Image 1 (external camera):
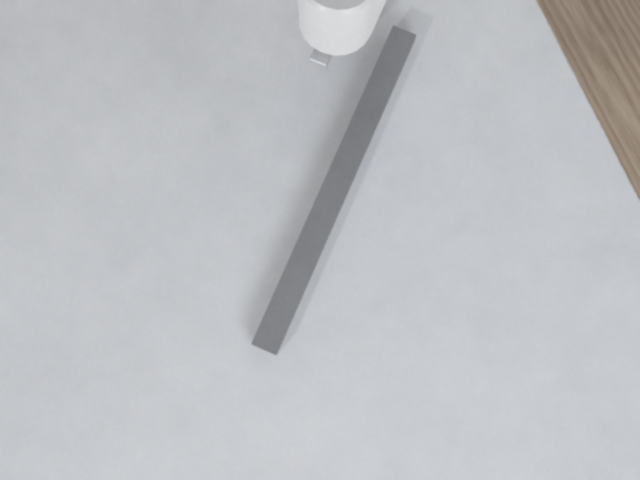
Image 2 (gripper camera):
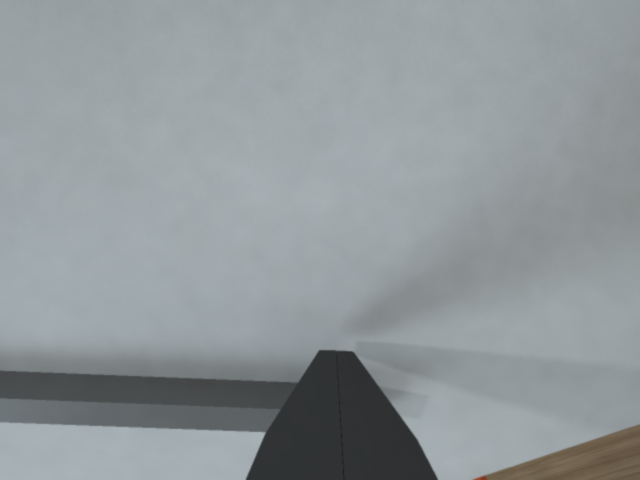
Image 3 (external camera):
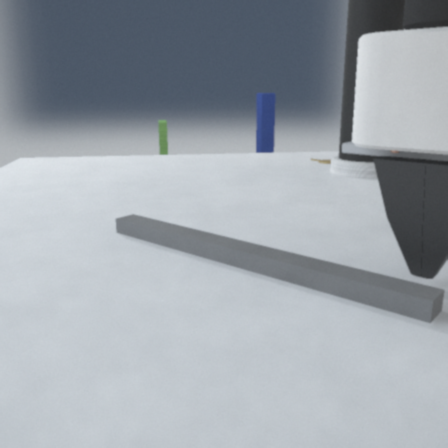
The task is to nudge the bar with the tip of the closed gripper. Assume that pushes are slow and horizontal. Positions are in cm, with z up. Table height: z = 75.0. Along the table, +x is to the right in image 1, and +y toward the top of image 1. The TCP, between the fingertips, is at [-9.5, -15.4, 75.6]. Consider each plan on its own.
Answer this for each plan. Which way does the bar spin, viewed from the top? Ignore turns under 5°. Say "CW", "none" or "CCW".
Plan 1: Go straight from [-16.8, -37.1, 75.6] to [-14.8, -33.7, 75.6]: none
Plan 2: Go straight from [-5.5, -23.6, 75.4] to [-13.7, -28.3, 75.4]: none
